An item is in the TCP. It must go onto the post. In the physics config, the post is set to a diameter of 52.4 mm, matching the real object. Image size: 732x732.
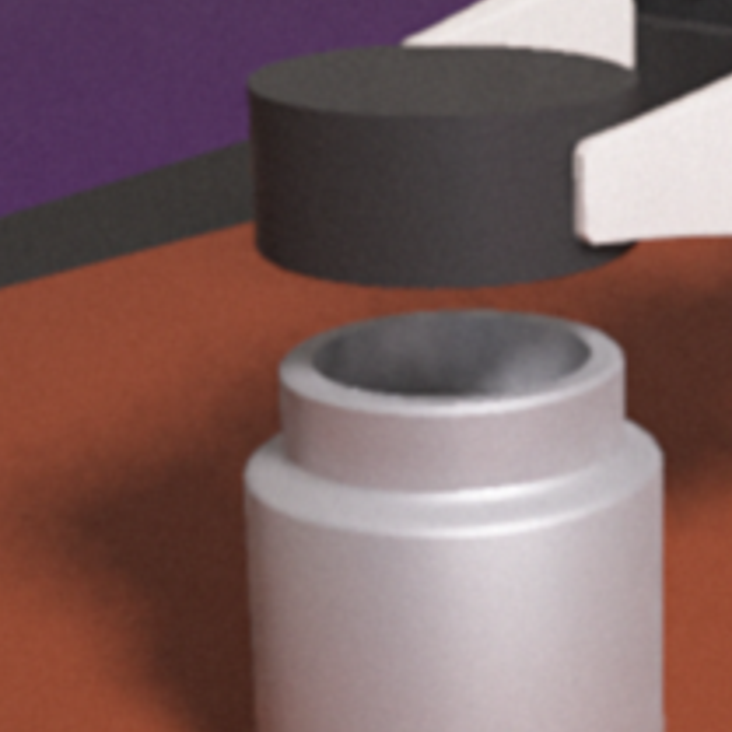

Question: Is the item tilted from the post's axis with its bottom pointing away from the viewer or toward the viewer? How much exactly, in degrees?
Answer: 0 degrees
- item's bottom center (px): (450, 239)
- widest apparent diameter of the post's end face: 328 px
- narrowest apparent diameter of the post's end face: 95 px
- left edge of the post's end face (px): (286, 360)
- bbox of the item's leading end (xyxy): [255, 195, 639, 290]
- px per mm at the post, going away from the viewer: 1.9
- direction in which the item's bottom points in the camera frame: [-0.03, 0.96, 0.26]
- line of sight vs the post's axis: 73 degrees
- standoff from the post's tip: 18.7 mm
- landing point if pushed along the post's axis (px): (453, 355)
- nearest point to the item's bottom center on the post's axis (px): (449, 239)
